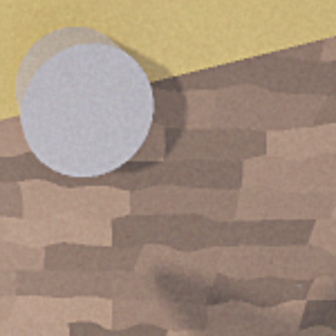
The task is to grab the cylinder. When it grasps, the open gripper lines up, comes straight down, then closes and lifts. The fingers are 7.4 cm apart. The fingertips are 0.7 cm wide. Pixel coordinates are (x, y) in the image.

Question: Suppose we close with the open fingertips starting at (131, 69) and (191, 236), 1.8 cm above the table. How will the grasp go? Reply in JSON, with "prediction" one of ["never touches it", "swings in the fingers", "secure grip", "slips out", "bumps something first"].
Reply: {"prediction": "bumps something first"}
